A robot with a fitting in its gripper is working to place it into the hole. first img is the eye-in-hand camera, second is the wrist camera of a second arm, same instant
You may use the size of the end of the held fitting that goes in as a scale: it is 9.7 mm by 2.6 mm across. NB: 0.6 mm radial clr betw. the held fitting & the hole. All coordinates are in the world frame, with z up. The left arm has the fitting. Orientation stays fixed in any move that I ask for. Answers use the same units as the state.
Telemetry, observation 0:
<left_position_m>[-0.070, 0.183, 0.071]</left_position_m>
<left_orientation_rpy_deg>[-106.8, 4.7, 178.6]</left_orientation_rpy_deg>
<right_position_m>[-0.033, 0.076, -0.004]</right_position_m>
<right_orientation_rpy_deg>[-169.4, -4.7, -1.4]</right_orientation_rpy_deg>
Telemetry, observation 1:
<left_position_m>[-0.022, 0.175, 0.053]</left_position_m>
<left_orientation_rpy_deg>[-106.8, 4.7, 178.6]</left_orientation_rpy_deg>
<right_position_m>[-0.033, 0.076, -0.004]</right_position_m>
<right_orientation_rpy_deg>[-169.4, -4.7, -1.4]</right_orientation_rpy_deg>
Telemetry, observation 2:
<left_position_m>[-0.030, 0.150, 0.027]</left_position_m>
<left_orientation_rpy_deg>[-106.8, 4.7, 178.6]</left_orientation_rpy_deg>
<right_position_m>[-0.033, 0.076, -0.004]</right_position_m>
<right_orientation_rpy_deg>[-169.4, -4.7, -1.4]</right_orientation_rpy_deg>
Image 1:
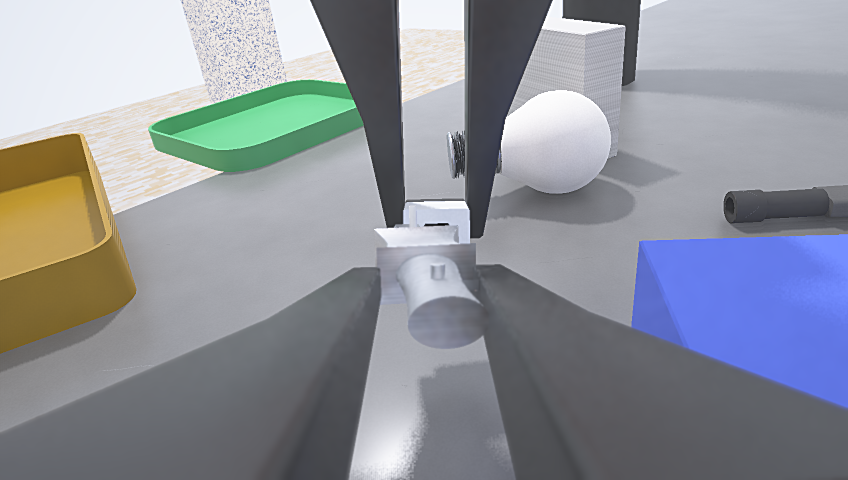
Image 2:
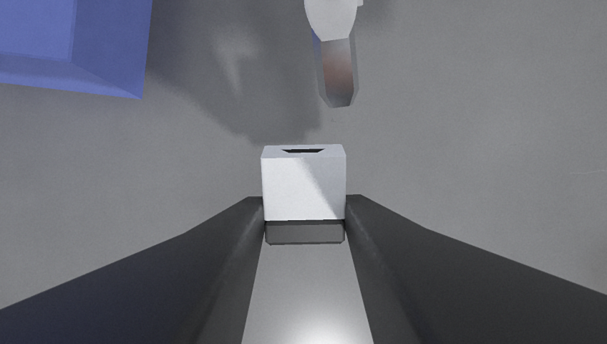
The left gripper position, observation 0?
[-0.070, 0.183, 0.071]

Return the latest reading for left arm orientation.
[-106.8, 4.7, 178.6]

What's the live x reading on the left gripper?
-0.030 m
